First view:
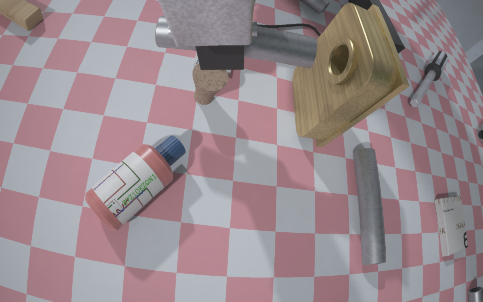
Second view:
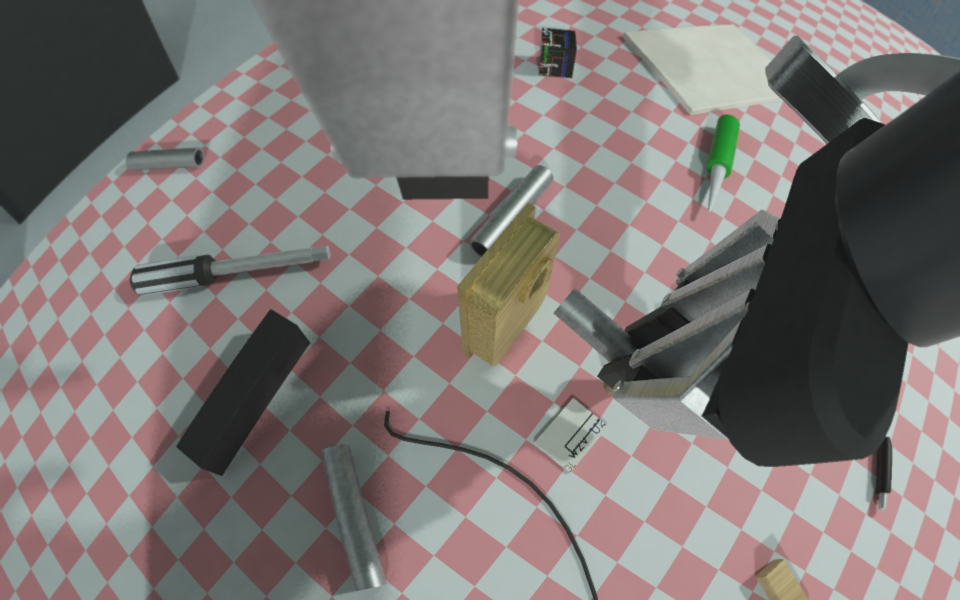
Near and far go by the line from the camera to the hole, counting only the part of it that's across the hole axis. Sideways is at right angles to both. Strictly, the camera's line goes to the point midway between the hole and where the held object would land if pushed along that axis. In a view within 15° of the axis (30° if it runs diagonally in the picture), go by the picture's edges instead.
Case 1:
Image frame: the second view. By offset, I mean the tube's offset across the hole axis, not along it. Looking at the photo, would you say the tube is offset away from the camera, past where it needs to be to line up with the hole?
Yes
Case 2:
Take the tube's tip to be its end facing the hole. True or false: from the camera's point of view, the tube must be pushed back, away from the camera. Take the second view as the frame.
False
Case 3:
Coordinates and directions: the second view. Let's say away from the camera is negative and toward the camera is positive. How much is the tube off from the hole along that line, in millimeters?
-1.0 mm
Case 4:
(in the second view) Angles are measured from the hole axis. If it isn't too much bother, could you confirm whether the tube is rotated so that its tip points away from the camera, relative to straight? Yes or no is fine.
No
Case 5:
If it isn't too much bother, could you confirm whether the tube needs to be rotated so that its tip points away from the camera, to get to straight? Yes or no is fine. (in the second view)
Yes
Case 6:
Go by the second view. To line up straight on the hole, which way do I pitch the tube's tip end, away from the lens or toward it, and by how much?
Away from the lens, 7°
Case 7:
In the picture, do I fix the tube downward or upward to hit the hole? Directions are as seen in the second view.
Fix it upward in the picture.
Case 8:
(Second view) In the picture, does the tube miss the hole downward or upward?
It misses downward in the picture.
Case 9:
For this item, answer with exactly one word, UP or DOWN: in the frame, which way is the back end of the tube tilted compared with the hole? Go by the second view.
DOWN
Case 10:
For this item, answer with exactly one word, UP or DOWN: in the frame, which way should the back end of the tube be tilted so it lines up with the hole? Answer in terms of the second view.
UP
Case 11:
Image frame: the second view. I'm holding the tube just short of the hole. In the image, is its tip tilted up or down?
Up
